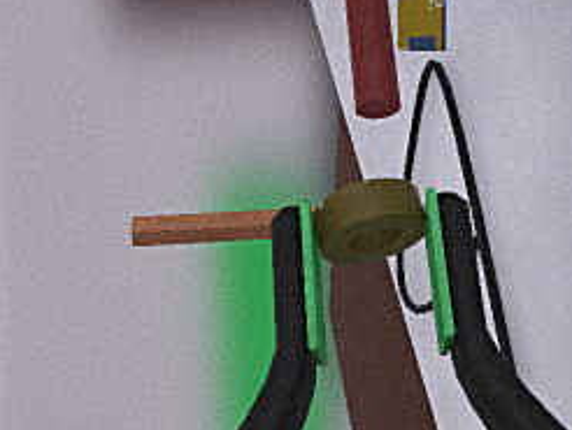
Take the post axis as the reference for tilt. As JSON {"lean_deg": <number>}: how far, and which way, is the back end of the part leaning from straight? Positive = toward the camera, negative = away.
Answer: {"lean_deg": 6}
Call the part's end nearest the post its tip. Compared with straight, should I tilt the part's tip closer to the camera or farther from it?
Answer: Closer to the camera.
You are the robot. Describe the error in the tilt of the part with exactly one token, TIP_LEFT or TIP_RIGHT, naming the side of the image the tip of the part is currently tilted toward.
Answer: TIP_LEFT
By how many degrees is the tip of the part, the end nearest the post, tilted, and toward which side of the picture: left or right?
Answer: 10° to the left
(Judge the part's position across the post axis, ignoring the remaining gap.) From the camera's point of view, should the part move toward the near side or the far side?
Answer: Toward the far side.
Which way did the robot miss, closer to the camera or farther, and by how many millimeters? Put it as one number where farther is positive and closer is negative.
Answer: -1 mm
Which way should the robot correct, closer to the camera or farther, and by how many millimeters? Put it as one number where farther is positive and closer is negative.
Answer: +1 mm
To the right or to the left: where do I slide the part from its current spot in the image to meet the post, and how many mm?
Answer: To the right, 3 mm
